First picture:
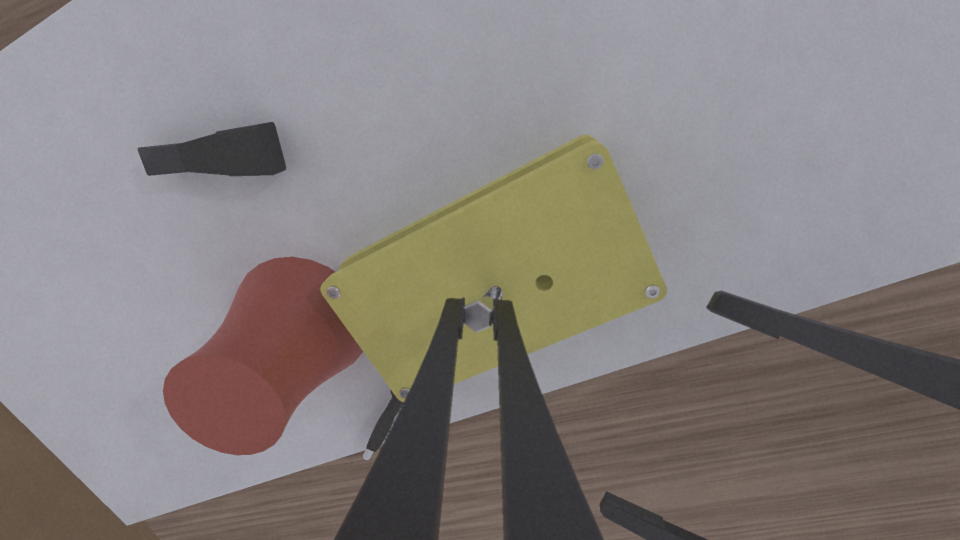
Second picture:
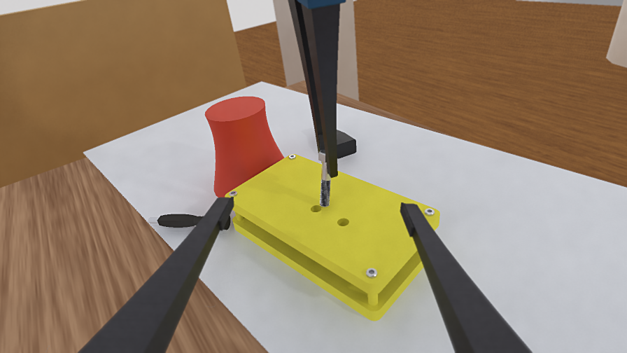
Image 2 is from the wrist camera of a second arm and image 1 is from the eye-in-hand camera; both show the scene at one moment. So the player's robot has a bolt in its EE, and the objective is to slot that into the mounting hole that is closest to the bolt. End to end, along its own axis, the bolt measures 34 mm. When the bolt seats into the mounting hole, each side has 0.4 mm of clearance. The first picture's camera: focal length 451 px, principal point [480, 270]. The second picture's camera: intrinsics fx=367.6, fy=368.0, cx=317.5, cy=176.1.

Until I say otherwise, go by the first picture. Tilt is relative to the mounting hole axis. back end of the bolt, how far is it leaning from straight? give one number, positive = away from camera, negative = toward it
-12°
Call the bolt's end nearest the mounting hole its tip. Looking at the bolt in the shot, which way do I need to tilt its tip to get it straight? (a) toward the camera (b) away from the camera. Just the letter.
a
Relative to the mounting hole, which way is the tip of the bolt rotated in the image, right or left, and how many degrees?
Right, 9 degrees
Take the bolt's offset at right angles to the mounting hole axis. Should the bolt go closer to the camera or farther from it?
Farther
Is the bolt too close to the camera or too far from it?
Too close
